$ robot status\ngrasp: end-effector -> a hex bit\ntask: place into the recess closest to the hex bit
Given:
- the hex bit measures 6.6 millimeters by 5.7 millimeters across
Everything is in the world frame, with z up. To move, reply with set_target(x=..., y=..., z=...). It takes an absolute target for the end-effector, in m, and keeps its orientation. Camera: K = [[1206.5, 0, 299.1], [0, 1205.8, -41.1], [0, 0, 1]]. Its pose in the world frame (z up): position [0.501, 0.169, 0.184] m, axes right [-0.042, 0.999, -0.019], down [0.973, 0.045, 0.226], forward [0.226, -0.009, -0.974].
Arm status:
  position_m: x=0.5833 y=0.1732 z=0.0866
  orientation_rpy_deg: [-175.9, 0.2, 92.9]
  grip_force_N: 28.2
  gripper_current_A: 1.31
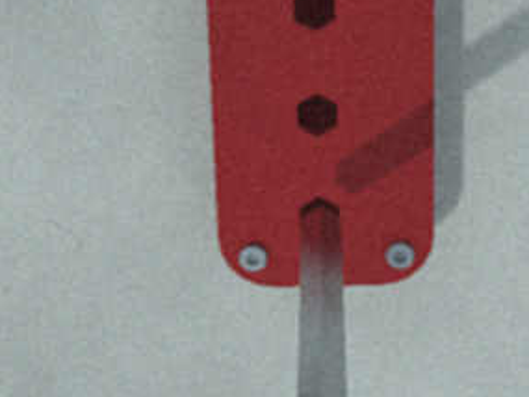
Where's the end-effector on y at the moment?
0.1732 m
